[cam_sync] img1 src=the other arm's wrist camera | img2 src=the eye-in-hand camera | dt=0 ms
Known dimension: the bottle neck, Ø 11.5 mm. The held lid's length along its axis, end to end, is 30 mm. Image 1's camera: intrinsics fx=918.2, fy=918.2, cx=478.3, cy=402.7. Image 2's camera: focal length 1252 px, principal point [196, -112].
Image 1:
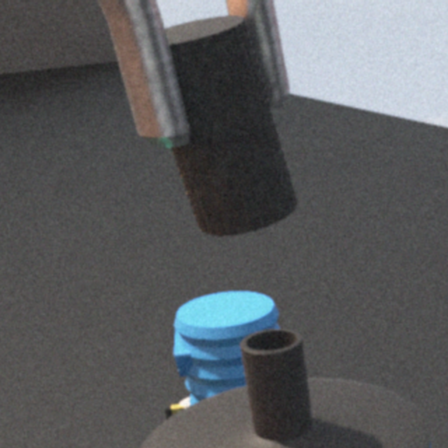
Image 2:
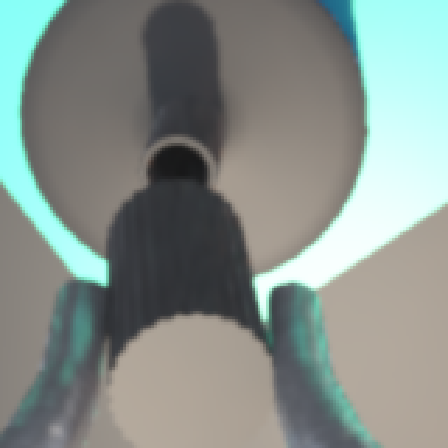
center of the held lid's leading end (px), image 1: [248, 214]
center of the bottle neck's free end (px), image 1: [271, 340]
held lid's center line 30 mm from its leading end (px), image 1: [189, 32]
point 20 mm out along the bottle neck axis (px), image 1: [257, 236]
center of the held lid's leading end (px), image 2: [175, 242]
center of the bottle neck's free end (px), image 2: [178, 173]
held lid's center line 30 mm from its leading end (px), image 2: [192, 389]
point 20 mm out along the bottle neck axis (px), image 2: [162, 232]
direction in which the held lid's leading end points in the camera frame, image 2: [-0.08, -0.22, 0.97]
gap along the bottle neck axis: 25 mm
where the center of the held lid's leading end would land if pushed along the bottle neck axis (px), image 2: [192, 168]
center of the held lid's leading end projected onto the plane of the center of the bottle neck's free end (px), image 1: [267, 345]

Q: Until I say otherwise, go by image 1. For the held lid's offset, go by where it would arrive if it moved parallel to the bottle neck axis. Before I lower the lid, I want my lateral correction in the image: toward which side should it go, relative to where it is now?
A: The right.

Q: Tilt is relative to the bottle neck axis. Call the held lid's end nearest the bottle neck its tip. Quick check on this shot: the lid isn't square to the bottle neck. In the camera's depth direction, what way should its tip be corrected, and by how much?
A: Toward the camera, 4°

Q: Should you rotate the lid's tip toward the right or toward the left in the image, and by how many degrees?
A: Toward the left, 9°

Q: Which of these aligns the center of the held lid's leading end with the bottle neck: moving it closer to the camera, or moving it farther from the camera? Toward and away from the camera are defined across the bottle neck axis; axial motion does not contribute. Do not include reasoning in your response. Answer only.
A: farther

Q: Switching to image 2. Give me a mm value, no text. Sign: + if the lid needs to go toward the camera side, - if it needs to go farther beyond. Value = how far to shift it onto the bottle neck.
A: -1

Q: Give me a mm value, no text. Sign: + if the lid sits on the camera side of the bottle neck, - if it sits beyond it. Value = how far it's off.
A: 1
